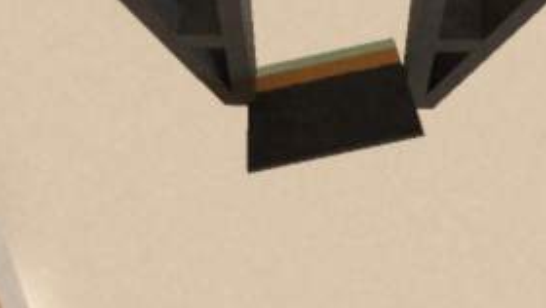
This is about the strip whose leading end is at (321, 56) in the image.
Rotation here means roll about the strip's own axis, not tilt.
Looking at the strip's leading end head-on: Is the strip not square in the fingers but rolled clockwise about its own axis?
Yes
